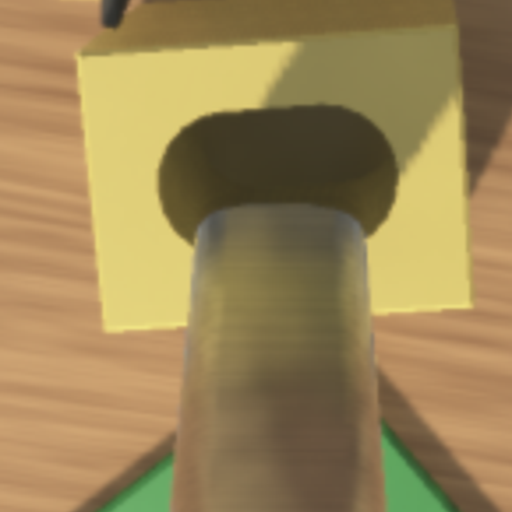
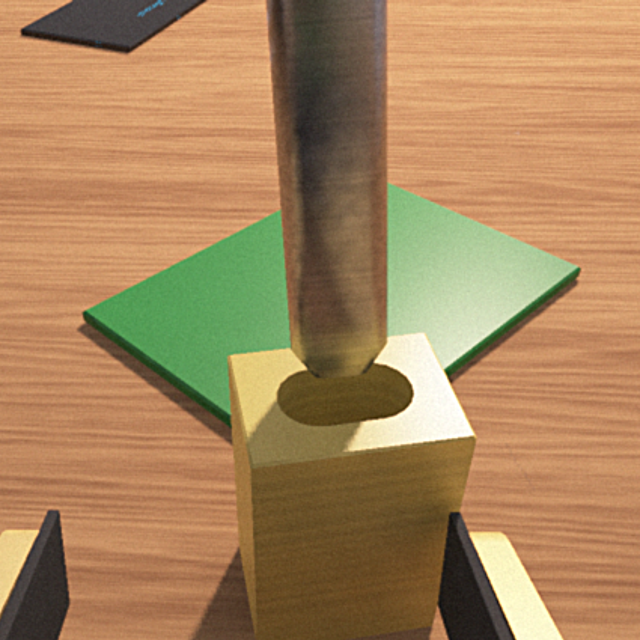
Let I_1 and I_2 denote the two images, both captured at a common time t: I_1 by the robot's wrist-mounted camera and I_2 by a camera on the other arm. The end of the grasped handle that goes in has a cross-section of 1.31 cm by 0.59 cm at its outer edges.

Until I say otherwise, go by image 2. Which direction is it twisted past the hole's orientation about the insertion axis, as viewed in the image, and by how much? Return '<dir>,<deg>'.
clockwise,5
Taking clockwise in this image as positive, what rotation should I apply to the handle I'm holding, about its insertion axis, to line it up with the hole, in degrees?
-5°
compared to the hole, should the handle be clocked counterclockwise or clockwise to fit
counterclockwise
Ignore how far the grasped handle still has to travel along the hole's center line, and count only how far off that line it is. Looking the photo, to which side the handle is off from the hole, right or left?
Left
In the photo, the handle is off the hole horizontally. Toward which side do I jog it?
The right side
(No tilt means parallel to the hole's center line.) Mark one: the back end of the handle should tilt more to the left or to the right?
right
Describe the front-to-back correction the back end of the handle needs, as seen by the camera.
Leaning toward the camera
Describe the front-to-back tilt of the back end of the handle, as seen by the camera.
Leaning away from the camera
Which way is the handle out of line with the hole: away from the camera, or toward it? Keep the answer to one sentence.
It is out of line away from the camera.
